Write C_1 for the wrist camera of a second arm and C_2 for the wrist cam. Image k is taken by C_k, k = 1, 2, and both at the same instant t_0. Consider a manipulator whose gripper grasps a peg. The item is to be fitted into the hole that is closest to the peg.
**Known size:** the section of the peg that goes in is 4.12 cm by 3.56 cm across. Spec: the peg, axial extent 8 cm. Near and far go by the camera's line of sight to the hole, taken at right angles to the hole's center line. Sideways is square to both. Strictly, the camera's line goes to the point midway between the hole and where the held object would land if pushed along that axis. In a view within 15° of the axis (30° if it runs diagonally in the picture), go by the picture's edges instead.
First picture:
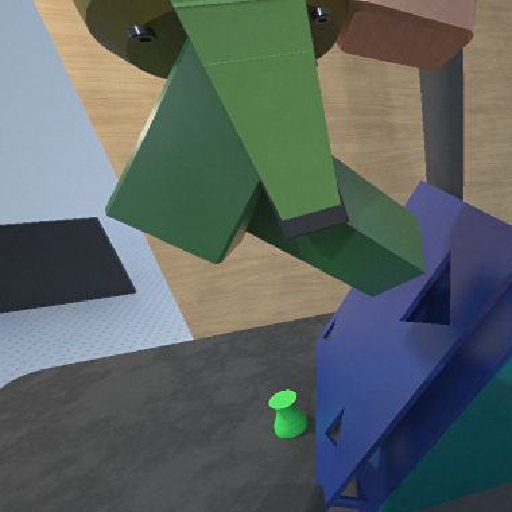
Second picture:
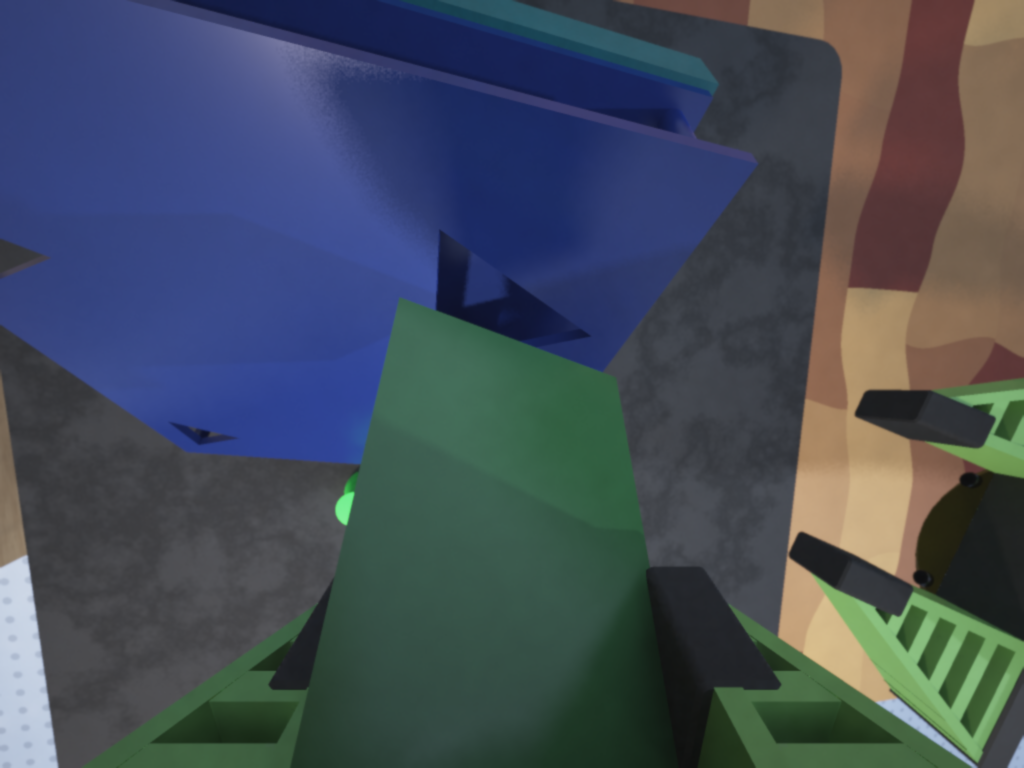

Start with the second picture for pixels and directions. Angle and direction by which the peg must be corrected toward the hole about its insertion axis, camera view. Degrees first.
12° clockwise

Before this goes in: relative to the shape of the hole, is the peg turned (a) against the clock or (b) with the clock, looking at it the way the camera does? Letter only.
a

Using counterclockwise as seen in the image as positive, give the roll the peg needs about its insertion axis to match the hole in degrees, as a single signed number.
-12

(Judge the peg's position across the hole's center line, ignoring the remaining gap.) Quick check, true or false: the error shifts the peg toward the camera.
True

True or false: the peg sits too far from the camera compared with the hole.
False

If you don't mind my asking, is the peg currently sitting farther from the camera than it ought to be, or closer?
closer

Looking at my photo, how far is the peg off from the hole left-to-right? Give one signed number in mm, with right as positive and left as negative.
+1 mm
